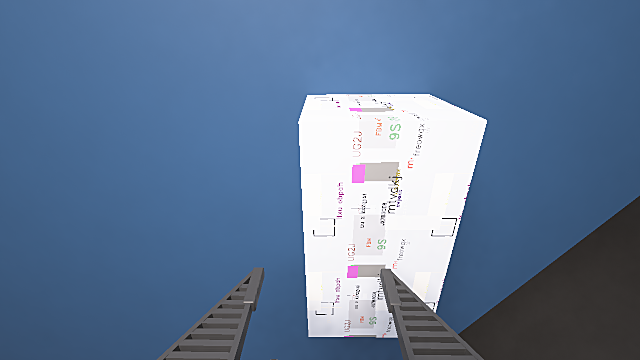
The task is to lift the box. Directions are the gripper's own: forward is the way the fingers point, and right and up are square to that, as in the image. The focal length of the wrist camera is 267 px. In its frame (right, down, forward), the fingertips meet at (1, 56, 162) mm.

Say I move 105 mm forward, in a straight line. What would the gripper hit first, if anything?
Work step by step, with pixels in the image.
Path of the gripper's tip: (322, 272) to (322, 189)
Height above the table: 114 mm to 9 mm
After 24 mm, a finger hits the box at (374, 250).
Answer: The box
